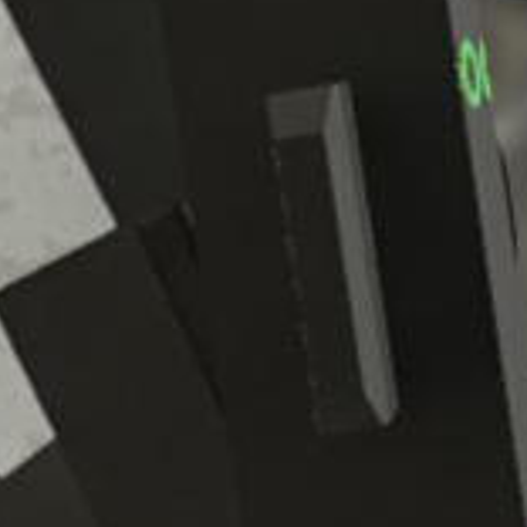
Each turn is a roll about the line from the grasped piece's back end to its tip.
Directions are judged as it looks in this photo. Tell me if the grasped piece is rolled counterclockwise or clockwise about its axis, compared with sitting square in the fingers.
clockwise
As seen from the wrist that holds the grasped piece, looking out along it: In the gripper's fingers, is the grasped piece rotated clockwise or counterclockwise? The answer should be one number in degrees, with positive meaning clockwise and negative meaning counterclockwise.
-18
